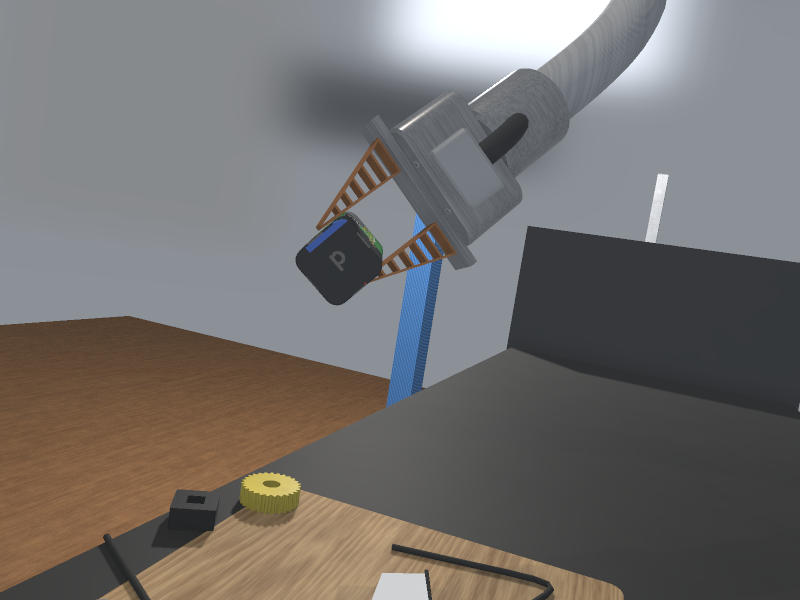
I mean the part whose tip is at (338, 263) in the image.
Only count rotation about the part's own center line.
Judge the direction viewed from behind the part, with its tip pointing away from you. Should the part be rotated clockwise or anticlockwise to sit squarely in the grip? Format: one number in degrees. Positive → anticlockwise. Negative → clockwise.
5.0
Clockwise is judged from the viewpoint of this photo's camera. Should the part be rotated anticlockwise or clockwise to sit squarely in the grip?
clockwise
